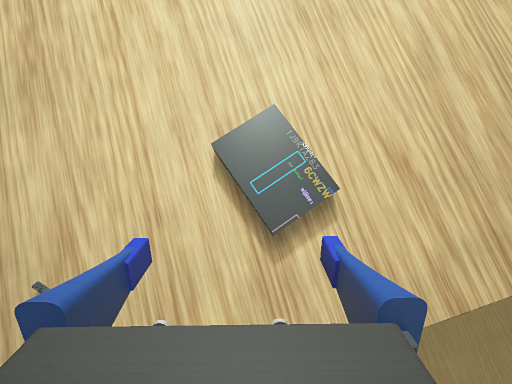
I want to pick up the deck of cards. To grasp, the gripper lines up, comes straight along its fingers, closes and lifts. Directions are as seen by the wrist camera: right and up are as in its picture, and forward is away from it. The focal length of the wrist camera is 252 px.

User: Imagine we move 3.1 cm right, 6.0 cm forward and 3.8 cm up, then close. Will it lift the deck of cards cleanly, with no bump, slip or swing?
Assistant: No

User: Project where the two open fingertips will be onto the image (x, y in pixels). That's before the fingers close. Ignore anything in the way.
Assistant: [222, 183] and [340, 182]

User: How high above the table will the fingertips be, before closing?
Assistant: 2.4 cm

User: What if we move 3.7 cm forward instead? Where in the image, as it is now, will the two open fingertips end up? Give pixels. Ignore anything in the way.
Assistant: [173, 237] and [306, 236]

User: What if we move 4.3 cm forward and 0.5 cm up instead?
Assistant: [176, 229] and [305, 227]
